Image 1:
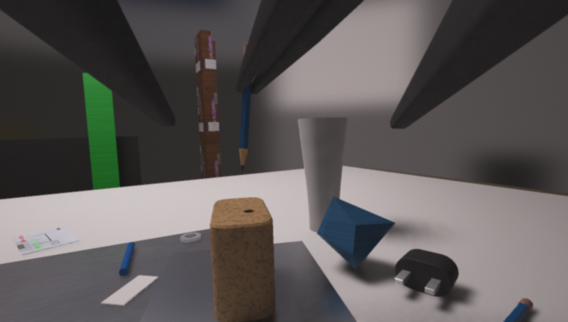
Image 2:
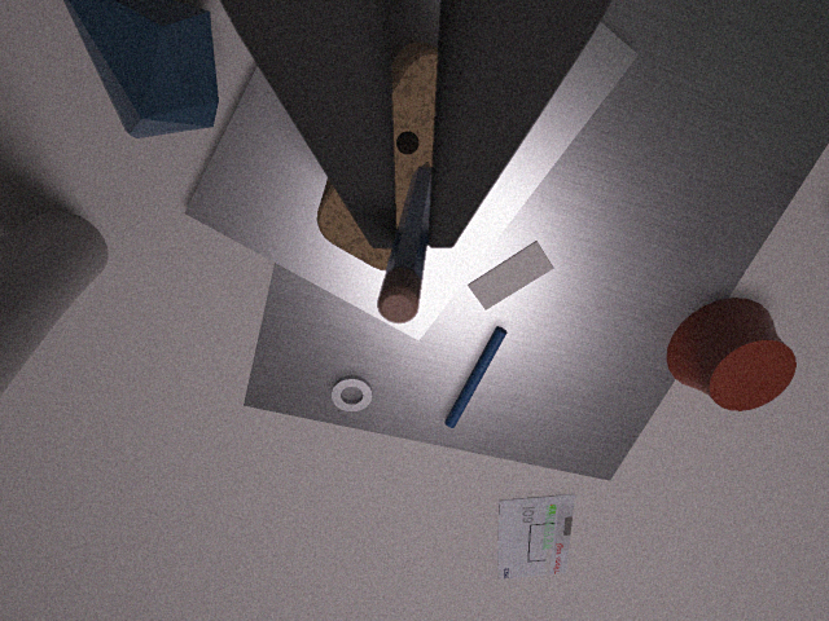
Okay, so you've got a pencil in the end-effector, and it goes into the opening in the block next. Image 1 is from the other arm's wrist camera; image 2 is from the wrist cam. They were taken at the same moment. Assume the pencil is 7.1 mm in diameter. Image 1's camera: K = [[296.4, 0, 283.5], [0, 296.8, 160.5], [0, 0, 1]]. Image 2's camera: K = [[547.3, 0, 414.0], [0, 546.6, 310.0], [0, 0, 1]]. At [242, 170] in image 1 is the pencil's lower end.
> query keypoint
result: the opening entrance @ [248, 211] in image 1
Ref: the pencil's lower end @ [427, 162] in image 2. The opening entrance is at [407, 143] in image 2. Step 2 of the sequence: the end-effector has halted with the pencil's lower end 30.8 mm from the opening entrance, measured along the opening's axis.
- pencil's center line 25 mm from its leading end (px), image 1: [244, 136]
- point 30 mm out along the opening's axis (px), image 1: [247, 171]
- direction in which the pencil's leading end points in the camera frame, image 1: [-0.05, 1.00, -0.01]
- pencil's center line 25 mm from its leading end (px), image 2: [422, 186]
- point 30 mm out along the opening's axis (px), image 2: [412, 162]
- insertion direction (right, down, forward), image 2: [-0.06, -0.47, 0.88]
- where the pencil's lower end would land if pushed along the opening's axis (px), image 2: [420, 142]
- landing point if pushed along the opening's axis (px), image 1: [244, 212]

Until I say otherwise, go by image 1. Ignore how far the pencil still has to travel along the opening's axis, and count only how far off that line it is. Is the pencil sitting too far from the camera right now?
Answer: No

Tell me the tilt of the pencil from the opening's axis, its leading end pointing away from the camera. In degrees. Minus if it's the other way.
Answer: -6

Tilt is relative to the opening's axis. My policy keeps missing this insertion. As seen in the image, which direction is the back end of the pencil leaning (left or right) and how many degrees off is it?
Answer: Right, 5 degrees

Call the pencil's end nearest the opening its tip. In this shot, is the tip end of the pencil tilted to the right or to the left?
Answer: It's tilted to the left.
